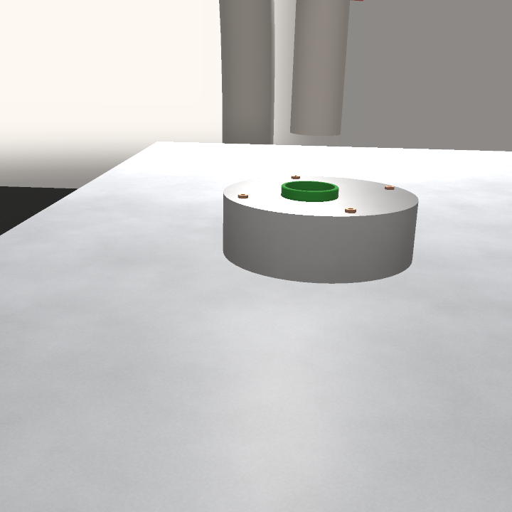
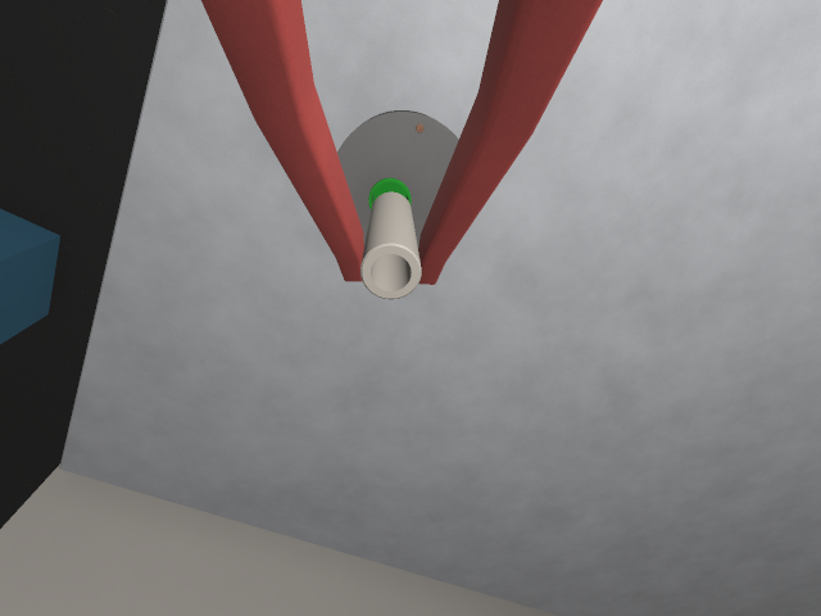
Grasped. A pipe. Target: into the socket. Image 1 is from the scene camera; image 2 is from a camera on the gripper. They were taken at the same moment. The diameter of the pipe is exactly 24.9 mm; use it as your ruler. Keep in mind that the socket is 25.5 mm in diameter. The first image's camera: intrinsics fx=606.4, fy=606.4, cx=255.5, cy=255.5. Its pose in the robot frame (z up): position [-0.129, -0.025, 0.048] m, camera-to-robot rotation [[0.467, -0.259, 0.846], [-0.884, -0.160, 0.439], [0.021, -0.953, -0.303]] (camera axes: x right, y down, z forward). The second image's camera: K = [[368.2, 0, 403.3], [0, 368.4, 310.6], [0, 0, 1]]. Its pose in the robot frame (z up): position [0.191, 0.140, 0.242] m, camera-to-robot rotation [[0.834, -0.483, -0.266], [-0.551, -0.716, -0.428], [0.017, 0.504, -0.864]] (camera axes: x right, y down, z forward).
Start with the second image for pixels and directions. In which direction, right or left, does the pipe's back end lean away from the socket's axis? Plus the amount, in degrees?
right, 1°
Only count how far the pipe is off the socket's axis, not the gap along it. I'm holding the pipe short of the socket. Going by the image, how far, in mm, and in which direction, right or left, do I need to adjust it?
1.4 mm, left
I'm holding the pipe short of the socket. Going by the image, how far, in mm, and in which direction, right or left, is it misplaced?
1.4 mm, right
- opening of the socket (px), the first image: (309, 186)
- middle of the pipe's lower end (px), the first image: (315, 133)
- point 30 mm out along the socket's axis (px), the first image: (312, 125)
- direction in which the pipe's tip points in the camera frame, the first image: [-0.03, 0.95, 0.30]
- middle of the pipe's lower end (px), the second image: (391, 212)
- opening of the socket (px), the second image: (389, 201)
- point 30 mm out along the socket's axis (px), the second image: (389, 213)
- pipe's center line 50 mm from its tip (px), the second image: (391, 240)
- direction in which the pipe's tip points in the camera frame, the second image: [-0.03, -0.50, 0.86]
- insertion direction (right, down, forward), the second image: [-0.02, -0.50, 0.86]
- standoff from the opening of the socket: 26.4 mm
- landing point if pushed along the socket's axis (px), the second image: (391, 202)
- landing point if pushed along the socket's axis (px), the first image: (312, 185)
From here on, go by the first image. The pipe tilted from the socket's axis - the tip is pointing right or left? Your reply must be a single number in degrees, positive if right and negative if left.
0
